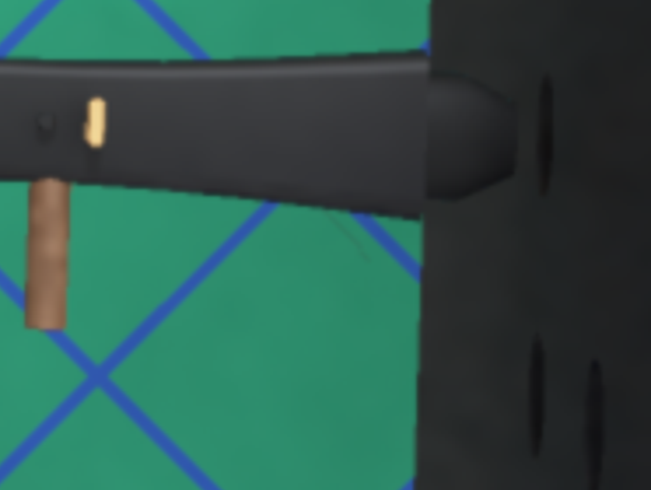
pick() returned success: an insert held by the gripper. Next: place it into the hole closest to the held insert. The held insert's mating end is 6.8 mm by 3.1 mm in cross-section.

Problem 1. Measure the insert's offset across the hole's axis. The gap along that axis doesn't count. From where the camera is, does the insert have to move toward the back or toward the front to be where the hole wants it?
back
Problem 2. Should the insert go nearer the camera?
No
